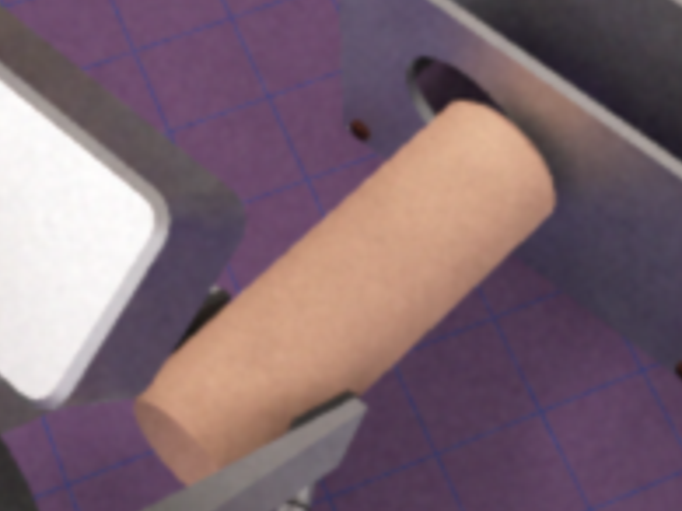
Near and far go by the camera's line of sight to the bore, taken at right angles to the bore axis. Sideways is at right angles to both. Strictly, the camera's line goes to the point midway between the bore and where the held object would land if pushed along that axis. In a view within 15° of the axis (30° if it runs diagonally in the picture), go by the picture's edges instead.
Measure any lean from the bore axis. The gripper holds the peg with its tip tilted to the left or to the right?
The tip is tilted to the right.
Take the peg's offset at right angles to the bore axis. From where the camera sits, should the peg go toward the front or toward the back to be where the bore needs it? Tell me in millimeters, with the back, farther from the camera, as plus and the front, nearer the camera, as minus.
+4.6 mm
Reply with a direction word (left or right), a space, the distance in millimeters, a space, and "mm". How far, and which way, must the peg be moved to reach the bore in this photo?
left 10.7 mm
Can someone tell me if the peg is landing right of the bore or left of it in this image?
It's landing right of it.
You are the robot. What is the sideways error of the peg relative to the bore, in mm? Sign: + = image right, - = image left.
+10.7 mm
